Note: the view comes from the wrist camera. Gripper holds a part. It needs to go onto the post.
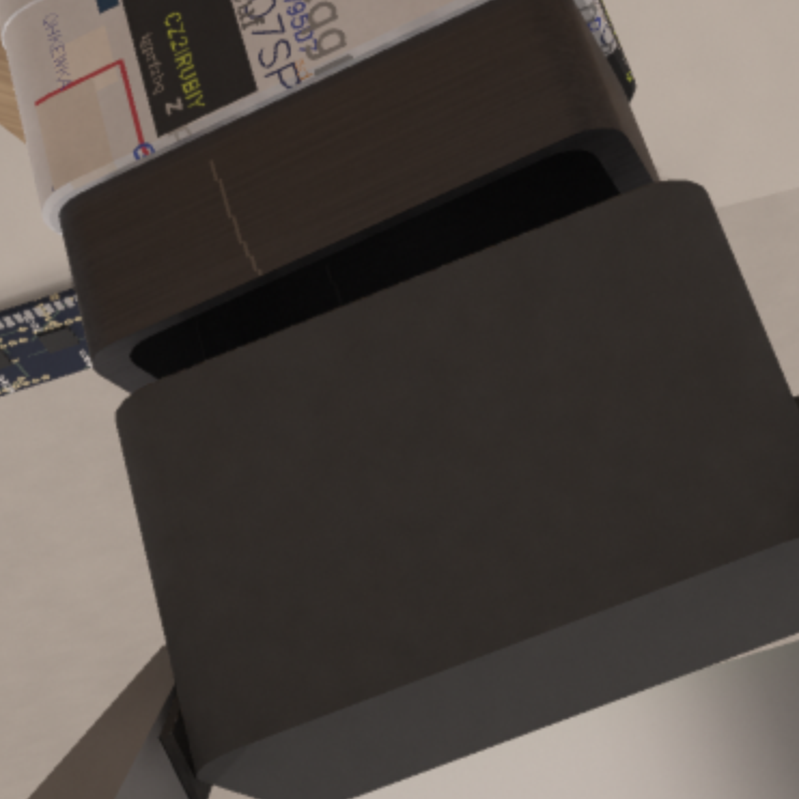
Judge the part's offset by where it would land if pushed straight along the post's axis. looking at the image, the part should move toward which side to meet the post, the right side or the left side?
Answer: the left side

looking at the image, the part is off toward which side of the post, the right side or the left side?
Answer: the right side

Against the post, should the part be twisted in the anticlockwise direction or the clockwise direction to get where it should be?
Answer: anticlockwise
